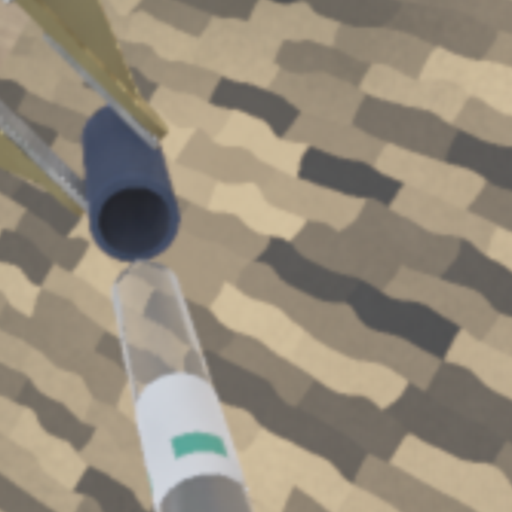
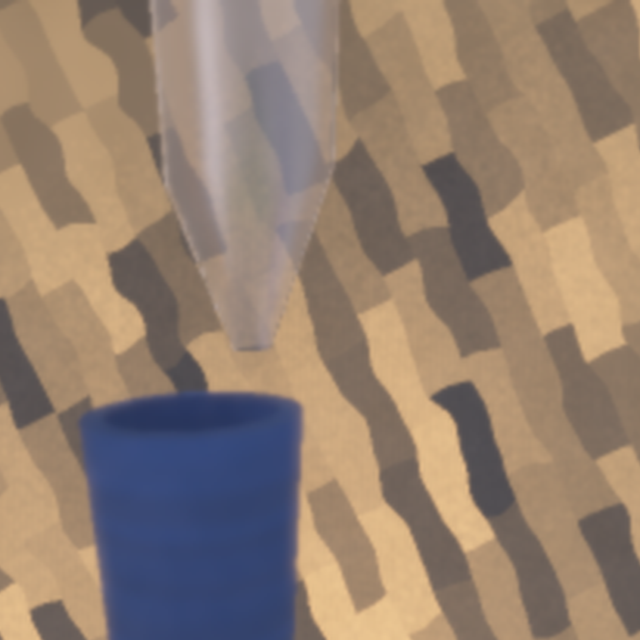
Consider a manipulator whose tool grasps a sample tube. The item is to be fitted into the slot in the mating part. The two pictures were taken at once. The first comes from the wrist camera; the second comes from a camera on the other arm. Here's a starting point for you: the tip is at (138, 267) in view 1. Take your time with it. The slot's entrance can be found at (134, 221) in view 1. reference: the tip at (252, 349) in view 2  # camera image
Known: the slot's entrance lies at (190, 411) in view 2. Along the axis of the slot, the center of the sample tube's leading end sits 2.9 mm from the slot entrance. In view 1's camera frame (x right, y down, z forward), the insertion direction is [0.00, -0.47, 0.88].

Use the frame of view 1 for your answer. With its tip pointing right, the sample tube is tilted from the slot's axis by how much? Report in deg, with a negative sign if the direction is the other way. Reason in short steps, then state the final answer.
Tip at (138, 267)
50 mm back along its center line: (181, 424)
If it were straight, that would be at (166, 424)
The difference has a component of 14.8 px right
At about 7.77 px/mm, that's 14.8 / 7.77 = 1.9 mm
Its tail end leans asin(1.9 / 50) = 2° that way, so its tip points left
=> -2

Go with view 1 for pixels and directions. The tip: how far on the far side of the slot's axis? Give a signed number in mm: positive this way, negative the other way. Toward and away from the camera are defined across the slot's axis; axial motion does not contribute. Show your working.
View 1: tip at (138, 267), slot at (134, 221)
View 2: tip at (252, 349), slot at (190, 411)
Let g be the gap along the axis, d the offset away from view 1's camera, and s the offset to the right in view 1
s ≈ -0.6 mm
In view 1 it looks 7.8 mm out along the axis: 0.38 g + 0.93 d = 7.8
In view 2 it looks 3.9 mm out along the axis: 0.98 g + 0.15 d + 0.11 s = 3.9
Solving: g = 2.9 mm, d = 7.2 mm
=> +7.2
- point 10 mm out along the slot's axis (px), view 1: (138, 244)
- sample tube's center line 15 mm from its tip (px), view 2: (245, 67)
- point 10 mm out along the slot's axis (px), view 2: (182, 232)
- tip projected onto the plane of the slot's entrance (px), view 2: (252, 393)
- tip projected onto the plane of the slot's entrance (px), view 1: (137, 260)
